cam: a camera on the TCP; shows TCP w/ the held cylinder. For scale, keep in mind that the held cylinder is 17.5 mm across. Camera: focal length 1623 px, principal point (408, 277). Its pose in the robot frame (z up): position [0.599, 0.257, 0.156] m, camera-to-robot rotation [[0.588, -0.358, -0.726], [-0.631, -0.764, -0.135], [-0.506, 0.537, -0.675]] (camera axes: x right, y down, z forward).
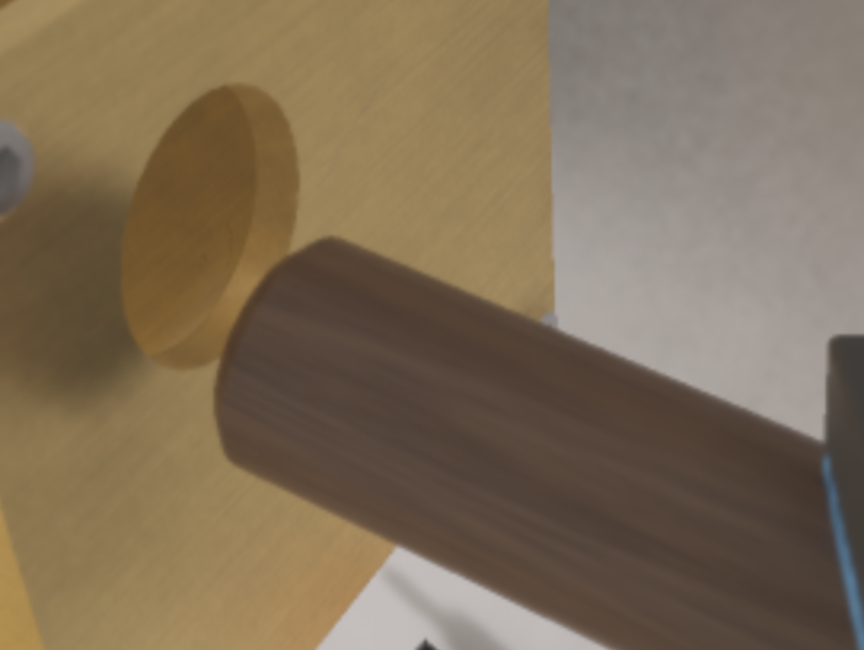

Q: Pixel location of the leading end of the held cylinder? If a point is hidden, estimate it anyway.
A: (271, 343)
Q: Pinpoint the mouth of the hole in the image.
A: (216, 228)
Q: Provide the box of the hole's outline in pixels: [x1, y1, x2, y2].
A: [121, 83, 299, 370]
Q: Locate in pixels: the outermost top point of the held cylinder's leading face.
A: (310, 251)
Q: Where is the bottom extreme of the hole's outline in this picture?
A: (172, 369)
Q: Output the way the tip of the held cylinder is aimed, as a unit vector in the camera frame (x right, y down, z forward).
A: [-0.87, -0.37, 0.34]
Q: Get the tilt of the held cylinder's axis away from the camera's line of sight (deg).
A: 67
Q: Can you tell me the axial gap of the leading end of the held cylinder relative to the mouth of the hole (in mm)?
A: 7.2
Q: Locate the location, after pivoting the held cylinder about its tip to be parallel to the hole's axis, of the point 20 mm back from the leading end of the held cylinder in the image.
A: (525, 426)
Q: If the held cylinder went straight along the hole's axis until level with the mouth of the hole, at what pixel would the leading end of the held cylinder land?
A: (189, 317)
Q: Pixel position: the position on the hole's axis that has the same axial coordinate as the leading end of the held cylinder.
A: (298, 252)
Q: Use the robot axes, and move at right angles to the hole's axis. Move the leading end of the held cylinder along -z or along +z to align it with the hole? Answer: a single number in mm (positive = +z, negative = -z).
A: -4.5
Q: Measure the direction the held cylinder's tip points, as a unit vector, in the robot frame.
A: [-0.62, 0.78, 0.01]
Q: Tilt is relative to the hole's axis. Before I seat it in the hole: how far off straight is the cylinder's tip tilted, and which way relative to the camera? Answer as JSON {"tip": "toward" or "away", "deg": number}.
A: {"tip": "toward", "deg": 7}
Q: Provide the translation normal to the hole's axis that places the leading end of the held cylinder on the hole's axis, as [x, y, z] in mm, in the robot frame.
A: [3.3, 3.7, -4.5]
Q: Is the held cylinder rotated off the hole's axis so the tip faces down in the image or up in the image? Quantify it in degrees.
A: 6 degrees up
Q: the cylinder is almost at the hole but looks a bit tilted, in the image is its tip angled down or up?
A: its tip is angled up.
